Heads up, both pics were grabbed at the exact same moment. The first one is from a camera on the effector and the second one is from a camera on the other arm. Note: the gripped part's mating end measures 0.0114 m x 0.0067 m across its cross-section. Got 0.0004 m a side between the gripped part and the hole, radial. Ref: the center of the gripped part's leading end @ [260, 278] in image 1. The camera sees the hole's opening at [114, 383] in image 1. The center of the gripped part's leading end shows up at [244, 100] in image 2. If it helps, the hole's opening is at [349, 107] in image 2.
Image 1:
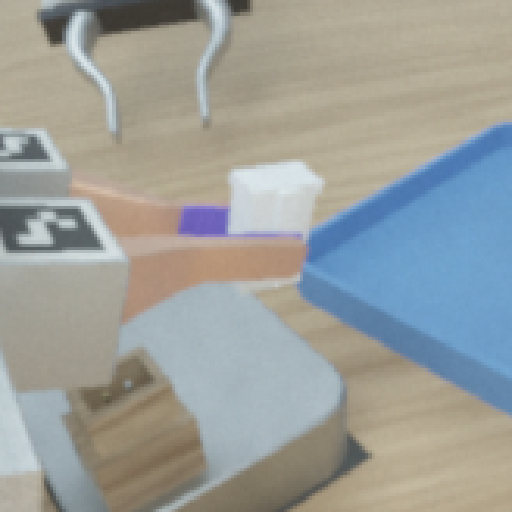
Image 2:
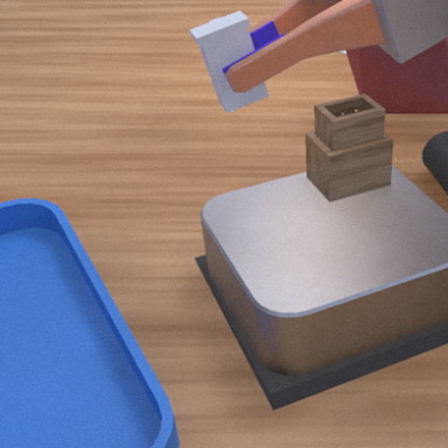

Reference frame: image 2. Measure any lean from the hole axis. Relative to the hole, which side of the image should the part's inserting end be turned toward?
Left
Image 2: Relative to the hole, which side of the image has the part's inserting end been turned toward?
Right
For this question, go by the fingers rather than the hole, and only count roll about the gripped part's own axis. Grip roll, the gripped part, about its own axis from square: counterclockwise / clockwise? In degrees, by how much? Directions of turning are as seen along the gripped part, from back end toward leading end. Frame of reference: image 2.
counterclockwise, 2 degrees
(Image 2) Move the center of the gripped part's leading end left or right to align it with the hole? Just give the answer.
right
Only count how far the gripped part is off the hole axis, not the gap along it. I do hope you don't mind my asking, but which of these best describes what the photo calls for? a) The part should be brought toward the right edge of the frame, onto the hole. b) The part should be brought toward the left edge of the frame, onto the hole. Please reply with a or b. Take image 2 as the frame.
a
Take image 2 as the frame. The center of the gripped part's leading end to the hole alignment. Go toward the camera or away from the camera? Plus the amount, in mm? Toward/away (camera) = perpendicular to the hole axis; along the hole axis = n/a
away, 11.1 mm
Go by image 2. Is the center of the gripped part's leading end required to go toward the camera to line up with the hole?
no
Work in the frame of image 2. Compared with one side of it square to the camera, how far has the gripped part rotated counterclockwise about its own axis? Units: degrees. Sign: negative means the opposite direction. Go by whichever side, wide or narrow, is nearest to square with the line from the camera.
9
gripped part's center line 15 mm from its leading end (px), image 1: [272, 203]
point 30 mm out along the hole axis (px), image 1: [70, 237]
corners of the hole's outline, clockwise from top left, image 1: [74, 386], [136, 355], [156, 380], [91, 413]
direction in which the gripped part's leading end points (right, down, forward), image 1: [-0.15, 0.84, 0.52]
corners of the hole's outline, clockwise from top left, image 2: [323, 106], [362, 97], [375, 107], [336, 117]
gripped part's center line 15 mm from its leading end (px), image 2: [225, 44]
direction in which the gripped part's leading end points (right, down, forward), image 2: [0.24, 0.73, 0.64]
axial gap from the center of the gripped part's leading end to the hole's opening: 7.9 mm
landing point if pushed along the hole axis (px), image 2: [247, 129]
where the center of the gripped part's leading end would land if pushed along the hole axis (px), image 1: [264, 312]
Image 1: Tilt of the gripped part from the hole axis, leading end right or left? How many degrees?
left, 13 degrees
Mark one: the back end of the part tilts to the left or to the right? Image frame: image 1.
right
